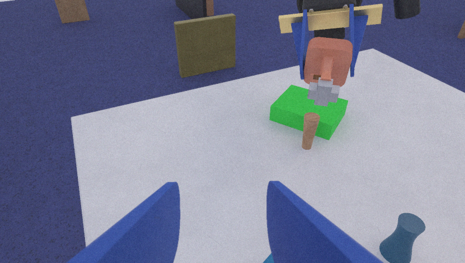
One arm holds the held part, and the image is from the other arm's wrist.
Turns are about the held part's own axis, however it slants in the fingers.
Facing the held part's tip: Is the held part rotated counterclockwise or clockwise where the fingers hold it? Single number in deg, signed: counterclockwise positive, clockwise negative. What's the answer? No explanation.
-11
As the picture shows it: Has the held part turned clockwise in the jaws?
yes
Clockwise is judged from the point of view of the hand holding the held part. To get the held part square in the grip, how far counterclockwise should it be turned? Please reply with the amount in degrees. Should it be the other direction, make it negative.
-11
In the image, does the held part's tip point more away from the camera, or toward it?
toward
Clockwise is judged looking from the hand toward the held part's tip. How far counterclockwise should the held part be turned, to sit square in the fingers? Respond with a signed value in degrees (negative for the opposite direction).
-11
